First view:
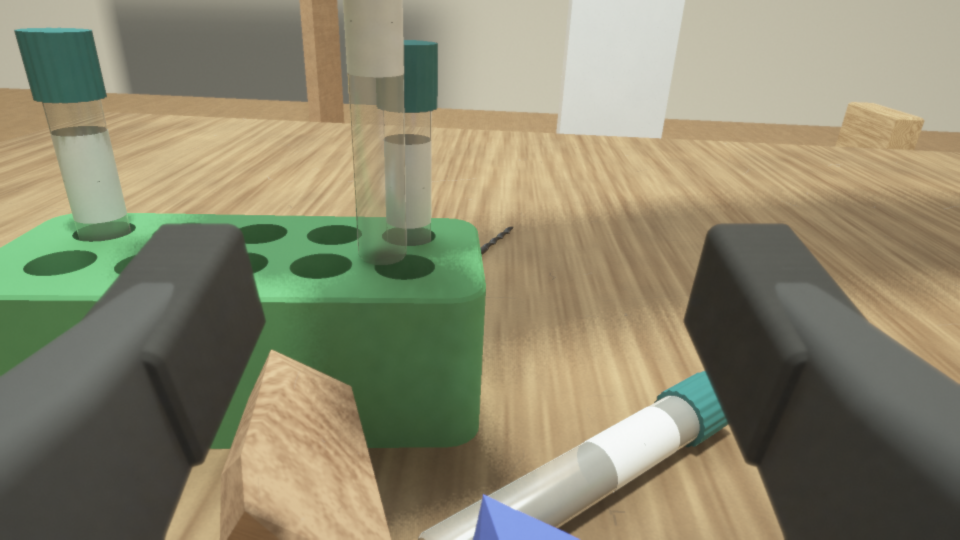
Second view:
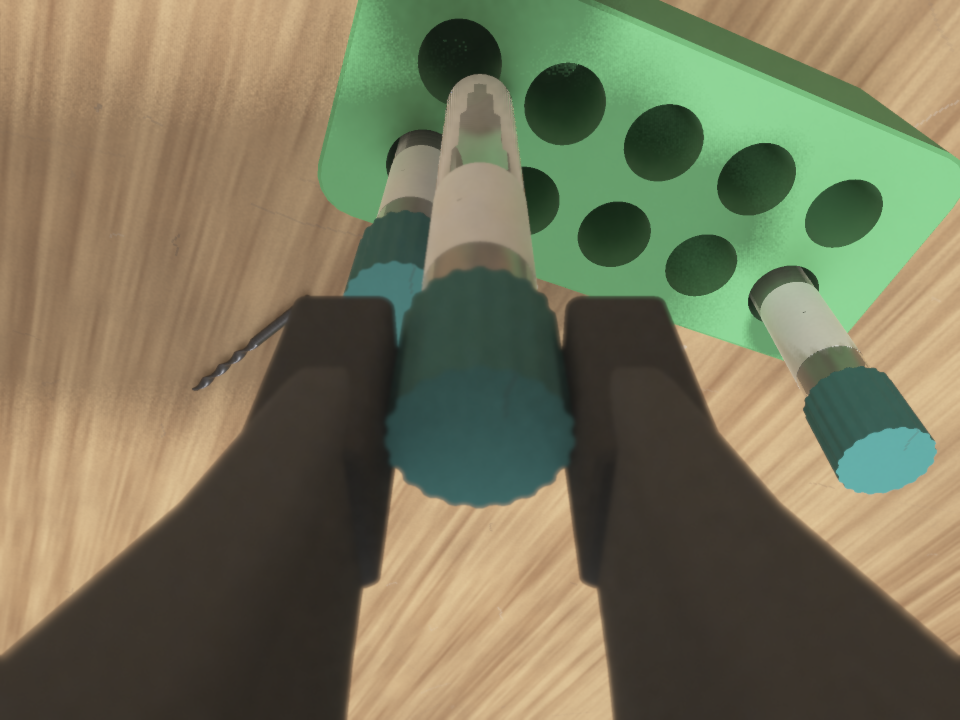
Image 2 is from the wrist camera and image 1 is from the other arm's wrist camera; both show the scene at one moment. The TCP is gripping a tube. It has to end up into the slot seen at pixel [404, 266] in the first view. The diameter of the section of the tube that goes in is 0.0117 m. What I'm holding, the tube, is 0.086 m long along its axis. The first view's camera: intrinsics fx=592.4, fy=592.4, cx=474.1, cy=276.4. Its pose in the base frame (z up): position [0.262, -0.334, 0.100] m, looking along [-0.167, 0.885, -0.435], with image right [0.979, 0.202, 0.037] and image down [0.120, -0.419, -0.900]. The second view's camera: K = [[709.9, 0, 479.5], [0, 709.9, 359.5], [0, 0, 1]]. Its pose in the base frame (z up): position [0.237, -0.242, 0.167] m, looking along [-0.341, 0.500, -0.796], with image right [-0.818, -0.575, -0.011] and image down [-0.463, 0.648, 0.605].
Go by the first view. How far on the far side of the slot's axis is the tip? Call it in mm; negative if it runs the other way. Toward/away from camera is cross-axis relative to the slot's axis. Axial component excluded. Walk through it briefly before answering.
The first view: tip at (382, 255), slot at (404, 266)
The second view: tip at (479, 107), slot at (459, 64)
Let g be the gap along the axis, d the offset away from the first view's camera, and s the offset to the right in the first view
s ≈ -5.2 mm
In the first view it looks 2.7 mm out along the axis: 0.91 g + 0.42 d + 0.01 s = 2.7
In the second view it looks 6.5 mm out along the axis: 0.25 g + 0.96 d - 0.13 s = 6.5
Solving: g = 0.3 mm, d = 6.0 mm
Answer: +6.0
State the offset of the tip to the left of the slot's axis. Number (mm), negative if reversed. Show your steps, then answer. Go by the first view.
Tip at (382, 255), slot at (404, 266)
Gap along the axis ≈ 0.3 mm
Pushed straight in, it lands at (382, 256)
Its miss has a component of 21.9 px left
Scale that way ≈ 4.19 px/mm
Offset = 21.9 / 4.19 = 5.2 mm
Answer: +5.2
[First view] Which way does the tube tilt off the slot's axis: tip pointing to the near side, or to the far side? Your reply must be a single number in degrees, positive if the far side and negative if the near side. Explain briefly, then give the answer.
If it were straight, the tube would be seen about 66° from end-on
It's seen about 65° from end-on
Its back end leans 66 - 65 = 1° to the near side, so its tip points to the far side
Answer: +1
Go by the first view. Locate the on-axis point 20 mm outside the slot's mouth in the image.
(403, 184)
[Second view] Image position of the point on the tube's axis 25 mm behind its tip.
(479, 158)
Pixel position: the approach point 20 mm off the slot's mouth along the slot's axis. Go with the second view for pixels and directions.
(455, 101)
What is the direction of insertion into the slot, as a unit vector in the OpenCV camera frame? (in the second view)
[0.01, -0.61, 0.80]
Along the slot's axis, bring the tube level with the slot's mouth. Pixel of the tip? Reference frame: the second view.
(479, 106)
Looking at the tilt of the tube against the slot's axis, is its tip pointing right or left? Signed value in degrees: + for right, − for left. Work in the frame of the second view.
0
